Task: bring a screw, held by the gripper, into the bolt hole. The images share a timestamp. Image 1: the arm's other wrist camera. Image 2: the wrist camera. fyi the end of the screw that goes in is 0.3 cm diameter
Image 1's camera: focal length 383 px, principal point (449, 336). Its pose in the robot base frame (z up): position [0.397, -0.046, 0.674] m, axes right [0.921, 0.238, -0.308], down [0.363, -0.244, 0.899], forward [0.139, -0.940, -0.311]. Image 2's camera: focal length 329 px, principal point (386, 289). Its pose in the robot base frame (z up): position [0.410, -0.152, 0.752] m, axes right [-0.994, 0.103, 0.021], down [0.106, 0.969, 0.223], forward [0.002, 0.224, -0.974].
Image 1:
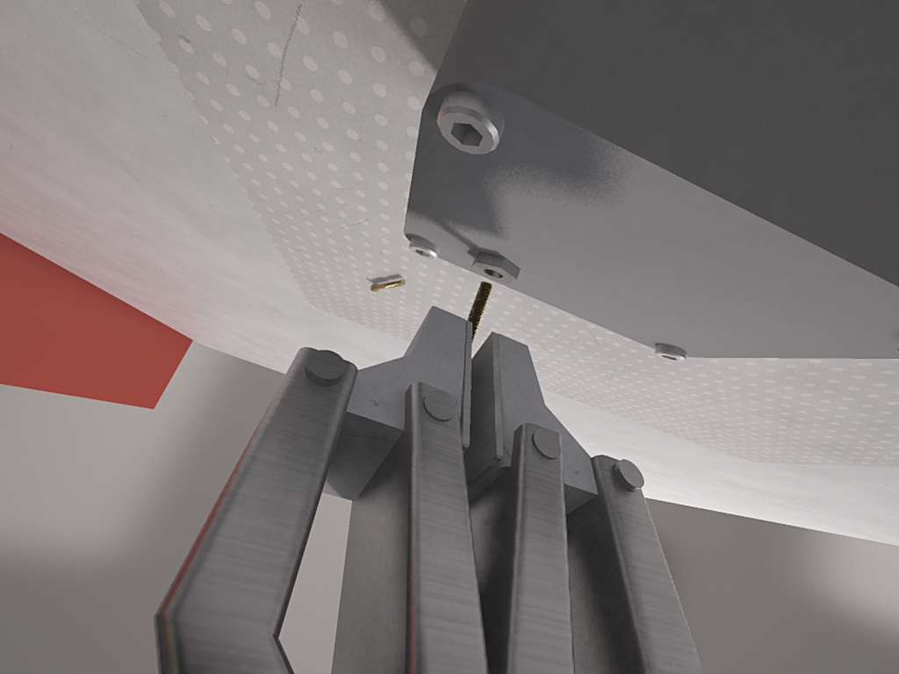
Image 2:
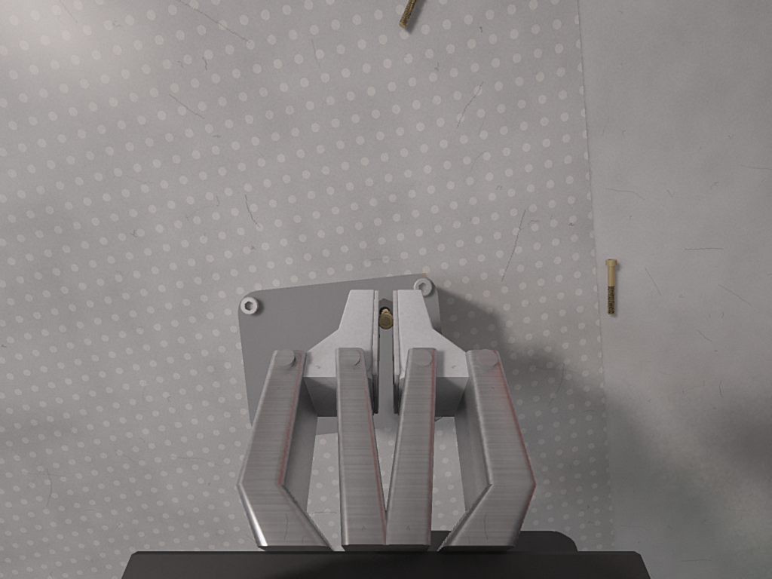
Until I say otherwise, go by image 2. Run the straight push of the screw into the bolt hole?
Yes. It's lined up and straight, so guide it straight in.
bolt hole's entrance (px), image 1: (493, 273)
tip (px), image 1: (487, 283)
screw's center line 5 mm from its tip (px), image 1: (479, 306)
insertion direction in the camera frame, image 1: [0.35, -0.93, 0.11]
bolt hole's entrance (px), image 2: (384, 312)
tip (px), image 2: (386, 313)
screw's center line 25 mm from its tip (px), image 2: (386, 320)
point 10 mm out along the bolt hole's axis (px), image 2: (384, 314)
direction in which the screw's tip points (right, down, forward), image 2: [0.00, -0.01, 1.00]
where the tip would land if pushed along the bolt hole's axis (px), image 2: (386, 312)
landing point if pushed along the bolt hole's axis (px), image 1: (491, 272)
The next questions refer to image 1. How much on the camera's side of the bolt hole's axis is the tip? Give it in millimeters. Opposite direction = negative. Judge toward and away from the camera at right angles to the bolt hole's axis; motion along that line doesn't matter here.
0.2
